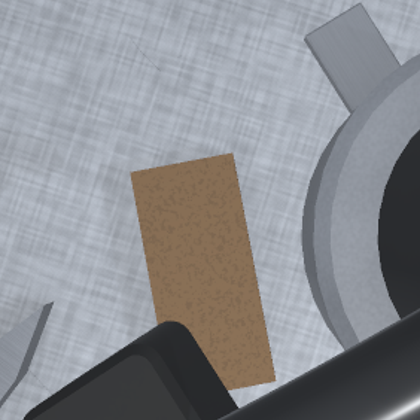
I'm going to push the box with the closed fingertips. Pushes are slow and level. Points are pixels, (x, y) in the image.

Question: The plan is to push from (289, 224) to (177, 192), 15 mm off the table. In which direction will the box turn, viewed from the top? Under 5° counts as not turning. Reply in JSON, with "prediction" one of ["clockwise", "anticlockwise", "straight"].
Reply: {"prediction": "anticlockwise"}
